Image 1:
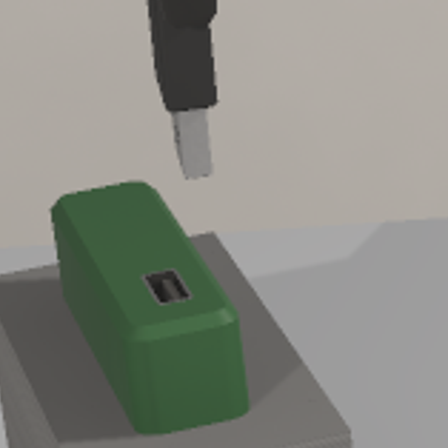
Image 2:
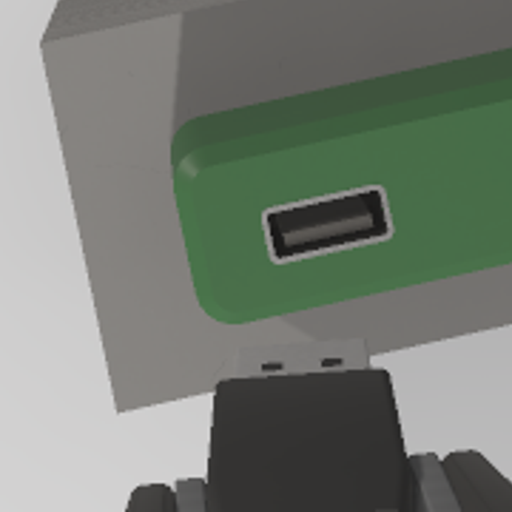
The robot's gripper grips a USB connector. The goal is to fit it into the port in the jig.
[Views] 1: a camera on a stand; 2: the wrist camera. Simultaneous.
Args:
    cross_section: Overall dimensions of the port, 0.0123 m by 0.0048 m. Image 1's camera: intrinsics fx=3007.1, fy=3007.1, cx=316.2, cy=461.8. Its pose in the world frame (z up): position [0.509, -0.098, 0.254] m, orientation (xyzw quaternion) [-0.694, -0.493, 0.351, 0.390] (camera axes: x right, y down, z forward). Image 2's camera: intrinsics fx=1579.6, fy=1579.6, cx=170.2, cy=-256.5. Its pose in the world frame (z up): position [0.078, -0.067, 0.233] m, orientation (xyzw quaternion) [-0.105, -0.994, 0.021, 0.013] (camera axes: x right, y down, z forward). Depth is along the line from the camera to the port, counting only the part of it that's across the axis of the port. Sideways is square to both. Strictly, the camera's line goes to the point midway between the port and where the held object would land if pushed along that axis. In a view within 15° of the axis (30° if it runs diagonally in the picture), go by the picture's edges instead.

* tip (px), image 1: [194, 161]
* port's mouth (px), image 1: [166, 286]
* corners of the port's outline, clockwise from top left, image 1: [144, 276], [172, 270], [190, 297], [161, 303]
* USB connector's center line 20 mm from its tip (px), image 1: [181, 44]
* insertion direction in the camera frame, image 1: [0.10, 0.89, 0.45]
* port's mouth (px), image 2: [327, 224]
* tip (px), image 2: [302, 366]
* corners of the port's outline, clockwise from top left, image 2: [266, 214], [379, 189], [388, 233], [275, 259]
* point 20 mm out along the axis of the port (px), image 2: [353, 279]
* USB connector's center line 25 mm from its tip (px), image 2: [309, 488]
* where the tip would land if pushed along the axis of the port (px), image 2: [280, 291]
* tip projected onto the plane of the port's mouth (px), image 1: [211, 293]

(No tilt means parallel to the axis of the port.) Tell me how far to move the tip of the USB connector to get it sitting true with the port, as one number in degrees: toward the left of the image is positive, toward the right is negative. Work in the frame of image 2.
5°

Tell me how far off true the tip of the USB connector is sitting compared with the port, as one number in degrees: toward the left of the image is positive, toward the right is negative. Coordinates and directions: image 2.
-5°

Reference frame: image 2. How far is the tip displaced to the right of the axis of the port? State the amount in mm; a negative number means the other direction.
-7.2

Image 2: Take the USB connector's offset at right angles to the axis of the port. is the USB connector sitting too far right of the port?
no

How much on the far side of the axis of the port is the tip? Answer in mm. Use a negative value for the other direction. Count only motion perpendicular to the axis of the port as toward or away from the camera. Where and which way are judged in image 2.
+4.8

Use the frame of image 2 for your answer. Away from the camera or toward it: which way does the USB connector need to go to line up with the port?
toward

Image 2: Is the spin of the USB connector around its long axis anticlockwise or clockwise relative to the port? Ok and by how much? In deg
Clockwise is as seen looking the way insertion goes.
clockwise, 7°

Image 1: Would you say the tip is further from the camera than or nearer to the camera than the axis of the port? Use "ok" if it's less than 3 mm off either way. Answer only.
nearer
